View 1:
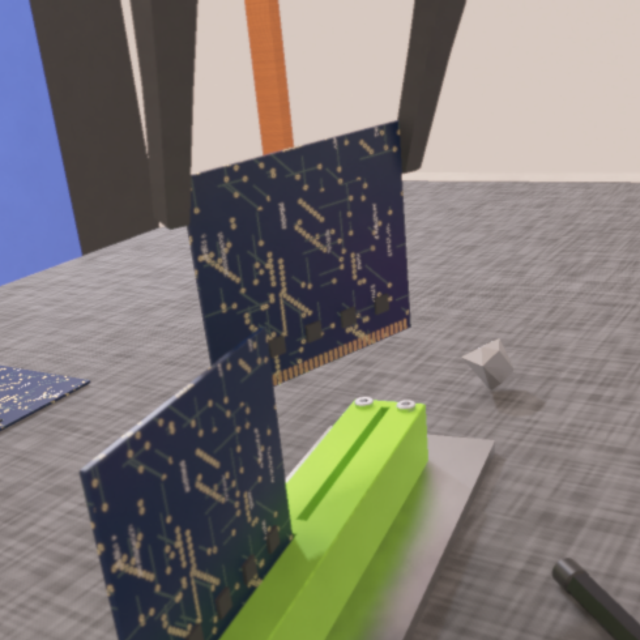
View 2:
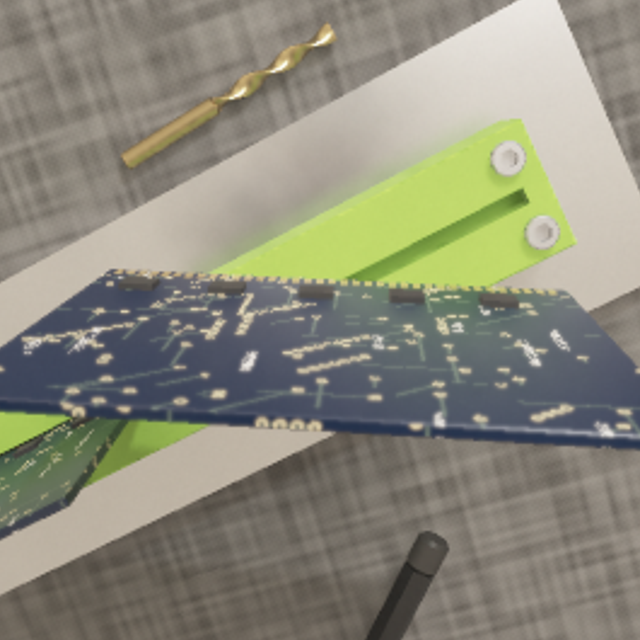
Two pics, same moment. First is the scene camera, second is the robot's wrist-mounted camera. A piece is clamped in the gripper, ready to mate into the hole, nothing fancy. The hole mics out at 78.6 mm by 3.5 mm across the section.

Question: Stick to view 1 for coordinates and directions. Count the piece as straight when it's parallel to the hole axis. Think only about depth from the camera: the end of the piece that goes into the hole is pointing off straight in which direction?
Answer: Away from the camera
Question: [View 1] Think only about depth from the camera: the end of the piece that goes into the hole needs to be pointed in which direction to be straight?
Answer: Toward the camera
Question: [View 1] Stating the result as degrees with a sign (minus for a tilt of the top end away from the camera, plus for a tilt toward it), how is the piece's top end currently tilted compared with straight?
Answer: +3°
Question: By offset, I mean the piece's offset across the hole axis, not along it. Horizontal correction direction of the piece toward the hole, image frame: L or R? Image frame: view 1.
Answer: R
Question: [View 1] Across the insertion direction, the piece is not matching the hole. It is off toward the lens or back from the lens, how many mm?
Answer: Back from the lens, 2.7 mm.
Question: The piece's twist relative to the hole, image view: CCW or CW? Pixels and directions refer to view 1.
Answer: CW
